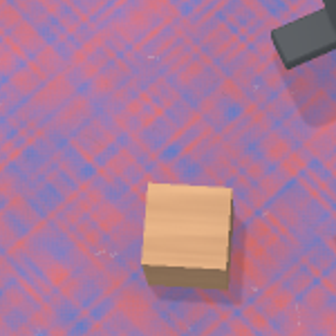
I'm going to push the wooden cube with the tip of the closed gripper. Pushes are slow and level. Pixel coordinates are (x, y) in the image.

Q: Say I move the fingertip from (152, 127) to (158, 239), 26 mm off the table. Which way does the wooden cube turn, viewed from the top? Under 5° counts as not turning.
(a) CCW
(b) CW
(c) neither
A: a
